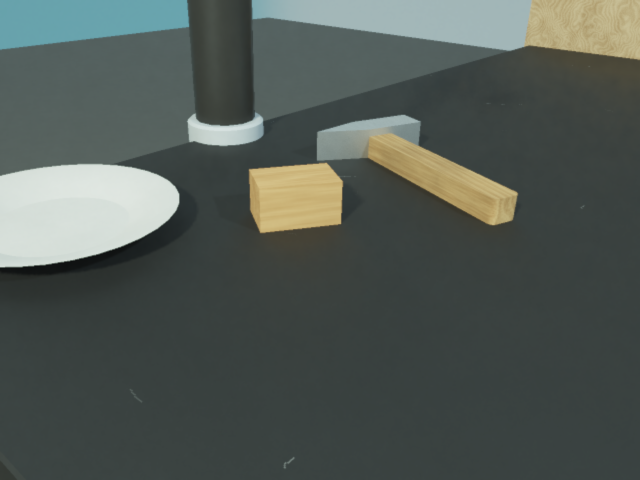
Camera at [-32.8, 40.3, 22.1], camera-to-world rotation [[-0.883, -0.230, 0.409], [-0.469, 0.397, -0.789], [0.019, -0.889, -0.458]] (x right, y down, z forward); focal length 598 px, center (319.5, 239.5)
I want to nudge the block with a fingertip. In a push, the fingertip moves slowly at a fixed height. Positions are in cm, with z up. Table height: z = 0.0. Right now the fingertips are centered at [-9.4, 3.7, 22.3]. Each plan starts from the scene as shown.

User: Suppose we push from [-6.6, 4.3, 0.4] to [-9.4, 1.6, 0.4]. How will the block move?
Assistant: It slides, and turns counterclockwise by about 20° (seen from above).

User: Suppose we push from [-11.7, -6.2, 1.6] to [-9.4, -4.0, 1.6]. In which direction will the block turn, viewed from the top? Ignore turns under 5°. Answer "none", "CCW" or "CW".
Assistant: CCW

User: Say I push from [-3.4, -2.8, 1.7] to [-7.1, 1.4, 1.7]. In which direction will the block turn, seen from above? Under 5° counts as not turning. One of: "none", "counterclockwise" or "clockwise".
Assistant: counterclockwise

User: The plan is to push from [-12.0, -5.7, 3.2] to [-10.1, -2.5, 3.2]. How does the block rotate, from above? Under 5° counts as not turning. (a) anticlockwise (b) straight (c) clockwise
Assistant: b

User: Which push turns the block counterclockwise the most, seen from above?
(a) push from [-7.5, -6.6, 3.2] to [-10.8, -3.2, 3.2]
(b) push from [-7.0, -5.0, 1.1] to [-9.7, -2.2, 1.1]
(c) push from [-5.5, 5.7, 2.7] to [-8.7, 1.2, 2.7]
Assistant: (c)
